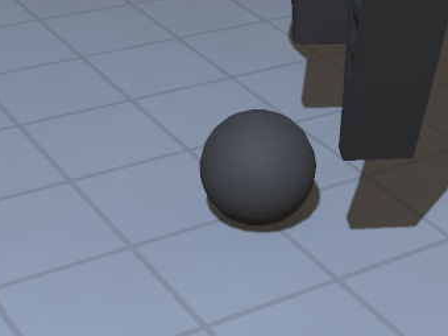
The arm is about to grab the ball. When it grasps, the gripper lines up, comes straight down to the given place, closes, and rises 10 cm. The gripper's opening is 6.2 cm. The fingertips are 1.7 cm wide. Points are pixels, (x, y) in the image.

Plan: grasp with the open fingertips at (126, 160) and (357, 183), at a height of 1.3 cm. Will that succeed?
Yes.
